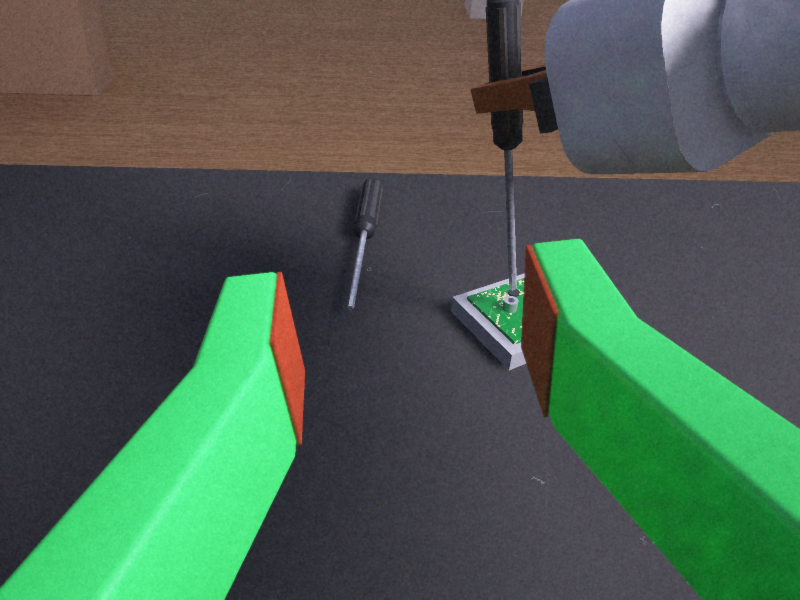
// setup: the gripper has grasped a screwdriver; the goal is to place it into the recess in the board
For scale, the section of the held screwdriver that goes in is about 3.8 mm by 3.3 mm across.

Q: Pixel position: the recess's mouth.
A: (511, 300)

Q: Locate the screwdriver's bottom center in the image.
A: (513, 288)

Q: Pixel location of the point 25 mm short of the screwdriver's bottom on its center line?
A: (511, 246)

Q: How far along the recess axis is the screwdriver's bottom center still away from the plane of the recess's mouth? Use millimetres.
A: 7.3 mm

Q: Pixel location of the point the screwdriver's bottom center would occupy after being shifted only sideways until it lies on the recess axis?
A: (513, 288)

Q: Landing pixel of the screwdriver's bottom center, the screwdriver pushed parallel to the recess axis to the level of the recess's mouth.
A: (511, 299)

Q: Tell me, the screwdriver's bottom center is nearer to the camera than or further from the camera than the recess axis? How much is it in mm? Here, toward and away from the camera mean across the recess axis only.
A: 0.1 mm further

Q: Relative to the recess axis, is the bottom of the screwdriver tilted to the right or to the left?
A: right

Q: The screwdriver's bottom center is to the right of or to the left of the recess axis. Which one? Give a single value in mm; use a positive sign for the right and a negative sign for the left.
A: -0.1

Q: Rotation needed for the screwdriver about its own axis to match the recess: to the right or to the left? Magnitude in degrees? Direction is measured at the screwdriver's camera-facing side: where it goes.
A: Can't tell exactly from this view: somewhere between 37.0° left and 16.0° right. I'd look again from closer, or from another side.

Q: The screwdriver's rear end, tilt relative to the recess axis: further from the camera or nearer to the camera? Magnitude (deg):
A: 1.3° further
